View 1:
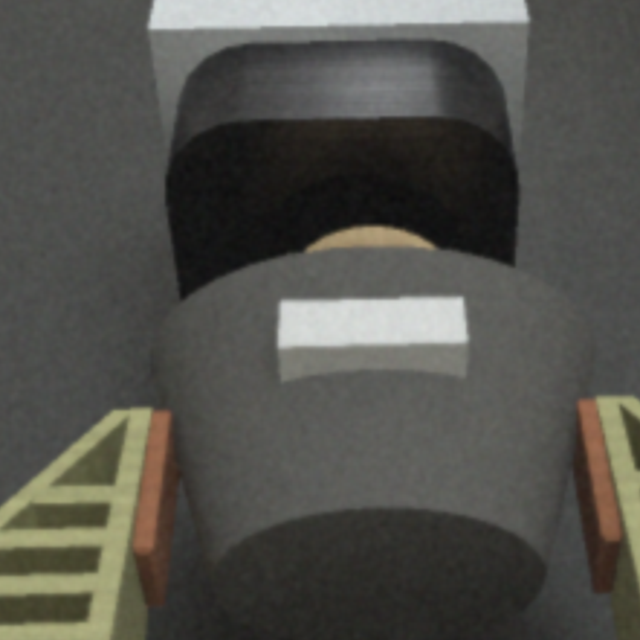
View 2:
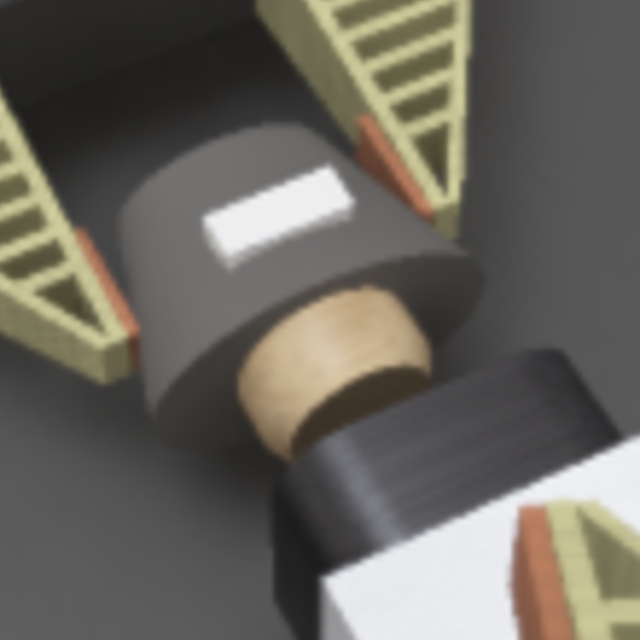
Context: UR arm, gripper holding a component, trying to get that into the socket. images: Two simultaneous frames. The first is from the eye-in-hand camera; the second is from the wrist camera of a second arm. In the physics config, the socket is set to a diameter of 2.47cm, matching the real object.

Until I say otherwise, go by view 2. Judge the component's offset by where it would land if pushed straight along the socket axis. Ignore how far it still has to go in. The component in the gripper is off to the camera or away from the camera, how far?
To the camera, 2.0 mm.
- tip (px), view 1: [371, 301]
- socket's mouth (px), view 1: [362, 262]
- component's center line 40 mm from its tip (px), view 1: [378, 577]
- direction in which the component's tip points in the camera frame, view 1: [-0.03, -0.71, 0.71]
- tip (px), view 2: [361, 418]
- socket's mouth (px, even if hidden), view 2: [403, 482]
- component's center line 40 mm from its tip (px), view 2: [222, 191]
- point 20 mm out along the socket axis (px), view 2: [329, 361]
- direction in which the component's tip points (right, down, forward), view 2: [0.43, 0.80, -0.42]
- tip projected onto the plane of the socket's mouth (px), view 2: [397, 478]
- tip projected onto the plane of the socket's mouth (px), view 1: [370, 249]
